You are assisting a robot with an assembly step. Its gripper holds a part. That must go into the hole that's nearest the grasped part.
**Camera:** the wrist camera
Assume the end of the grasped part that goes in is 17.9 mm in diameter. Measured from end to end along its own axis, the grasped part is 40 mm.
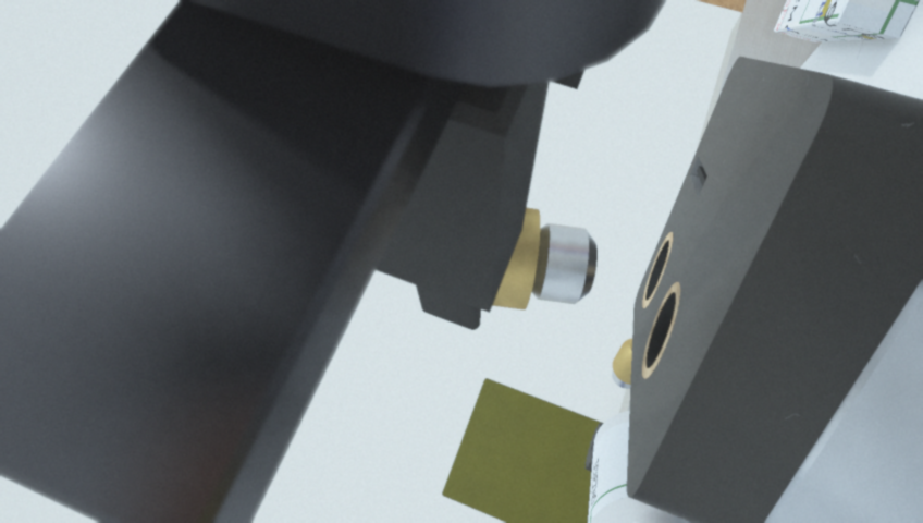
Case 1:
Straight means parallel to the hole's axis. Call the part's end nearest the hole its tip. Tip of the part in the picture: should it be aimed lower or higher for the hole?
lower
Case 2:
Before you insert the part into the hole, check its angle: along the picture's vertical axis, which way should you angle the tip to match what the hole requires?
Down
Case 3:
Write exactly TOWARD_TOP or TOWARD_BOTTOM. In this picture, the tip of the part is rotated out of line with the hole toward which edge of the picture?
TOWARD_TOP
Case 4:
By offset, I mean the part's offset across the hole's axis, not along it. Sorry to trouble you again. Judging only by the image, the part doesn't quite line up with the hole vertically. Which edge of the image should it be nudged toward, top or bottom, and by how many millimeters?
Bottom, 8 mm
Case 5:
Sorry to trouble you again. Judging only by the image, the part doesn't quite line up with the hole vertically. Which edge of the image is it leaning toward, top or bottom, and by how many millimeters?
Top, 8 mm
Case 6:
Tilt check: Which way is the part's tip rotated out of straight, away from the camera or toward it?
The tip is rotated 10° away from the camera.
